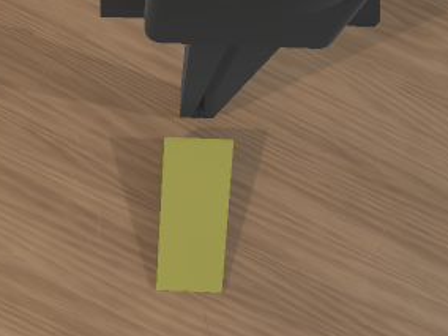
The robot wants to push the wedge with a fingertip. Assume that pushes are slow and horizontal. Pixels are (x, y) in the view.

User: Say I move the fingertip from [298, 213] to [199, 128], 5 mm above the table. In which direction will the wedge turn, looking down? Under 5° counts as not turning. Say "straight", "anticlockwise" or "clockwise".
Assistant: anticlockwise
